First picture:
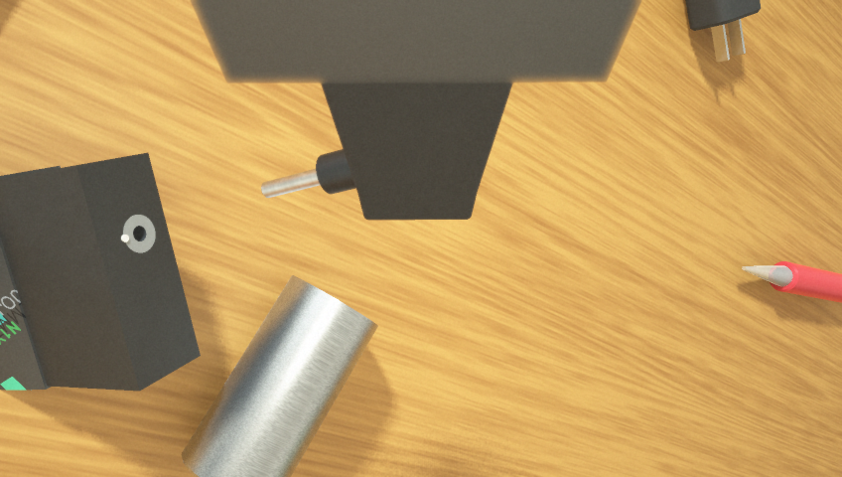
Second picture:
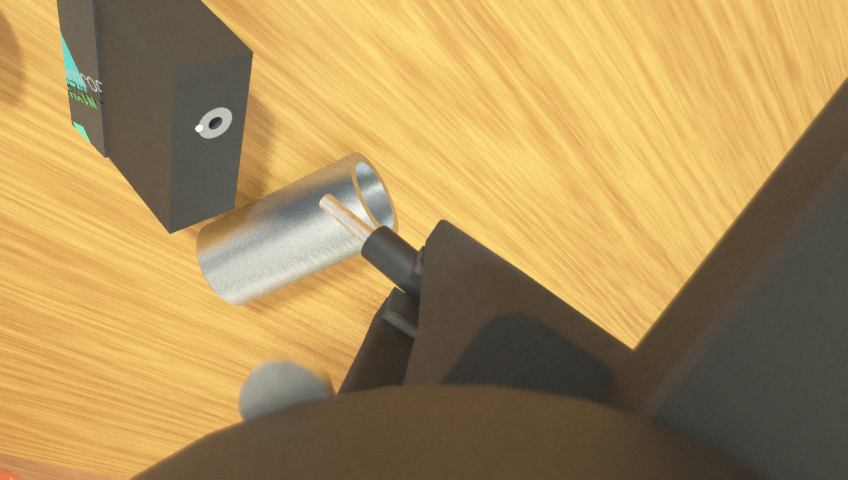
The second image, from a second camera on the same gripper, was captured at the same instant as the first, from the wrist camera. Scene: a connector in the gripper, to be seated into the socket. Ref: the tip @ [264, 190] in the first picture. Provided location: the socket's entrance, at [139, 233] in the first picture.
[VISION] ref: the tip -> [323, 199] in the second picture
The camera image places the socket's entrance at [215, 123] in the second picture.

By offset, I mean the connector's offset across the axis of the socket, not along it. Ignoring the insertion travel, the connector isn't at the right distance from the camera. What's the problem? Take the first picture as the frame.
It's too far from the camera.
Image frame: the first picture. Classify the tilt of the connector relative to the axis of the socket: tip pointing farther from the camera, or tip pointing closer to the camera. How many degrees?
closer, 3°
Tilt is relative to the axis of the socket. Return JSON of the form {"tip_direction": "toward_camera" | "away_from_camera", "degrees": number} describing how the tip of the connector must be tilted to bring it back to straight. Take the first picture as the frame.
{"tip_direction": "away_from_camera", "degrees": 3}
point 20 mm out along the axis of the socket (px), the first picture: [195, 228]
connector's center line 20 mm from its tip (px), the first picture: [334, 172]
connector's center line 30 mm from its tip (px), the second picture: [411, 271]
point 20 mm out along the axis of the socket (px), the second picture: [257, 169]
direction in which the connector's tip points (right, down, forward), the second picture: [-0.73, -0.58, 0.36]
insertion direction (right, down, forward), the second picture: [-0.66, -0.67, 0.33]
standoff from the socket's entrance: 41.1 mm
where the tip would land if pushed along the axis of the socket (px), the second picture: [230, 99]
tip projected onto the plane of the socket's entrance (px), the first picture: [144, 205]
